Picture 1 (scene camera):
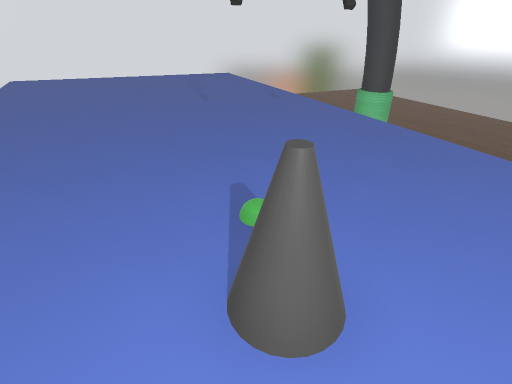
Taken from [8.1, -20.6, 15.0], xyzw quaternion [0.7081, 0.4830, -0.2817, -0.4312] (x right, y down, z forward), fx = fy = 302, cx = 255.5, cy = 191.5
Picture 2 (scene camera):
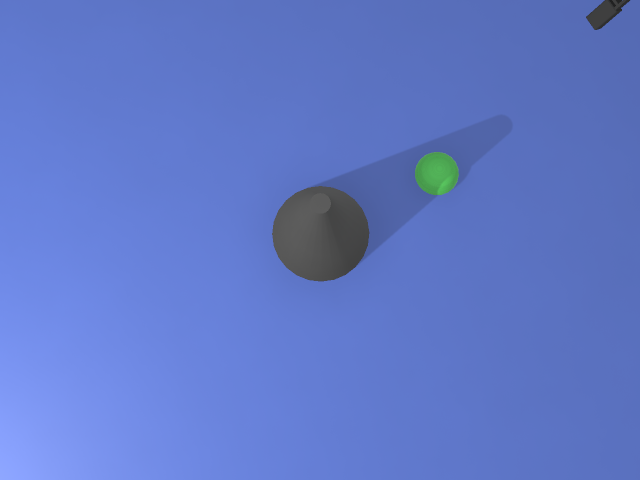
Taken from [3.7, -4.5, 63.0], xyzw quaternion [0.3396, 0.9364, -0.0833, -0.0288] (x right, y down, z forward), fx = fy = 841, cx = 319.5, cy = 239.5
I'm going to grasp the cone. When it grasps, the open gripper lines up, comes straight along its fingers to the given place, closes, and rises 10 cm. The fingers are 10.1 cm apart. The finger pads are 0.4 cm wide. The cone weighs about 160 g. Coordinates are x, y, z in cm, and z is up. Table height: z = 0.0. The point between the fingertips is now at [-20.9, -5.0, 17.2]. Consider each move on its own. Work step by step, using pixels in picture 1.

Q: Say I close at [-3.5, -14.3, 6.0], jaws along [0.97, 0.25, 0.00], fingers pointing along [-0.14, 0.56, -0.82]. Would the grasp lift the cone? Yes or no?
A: Open fingertips: [230, 191] and [362, 286]
Their height above the table: 6.0 cm
Way in: clear.
The fingers overlap it by 1.6 cm from their tips.
Width at the pads: 3.5 cm
Once gripped, the pads press on it about 20° from head-on.
Weight: about 160 g
Center of mass: [288, 263]
The pads can hold that.
Answer: Yes

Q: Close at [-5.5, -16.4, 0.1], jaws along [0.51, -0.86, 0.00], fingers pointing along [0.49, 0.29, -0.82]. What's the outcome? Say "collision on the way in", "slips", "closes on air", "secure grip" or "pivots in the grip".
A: Open fingertips: [170, 350] and [277, 253]
Their height above the table: 0.1 cm
Way in: a finger hits the table at [280, 247].
Answer: collision on the way in
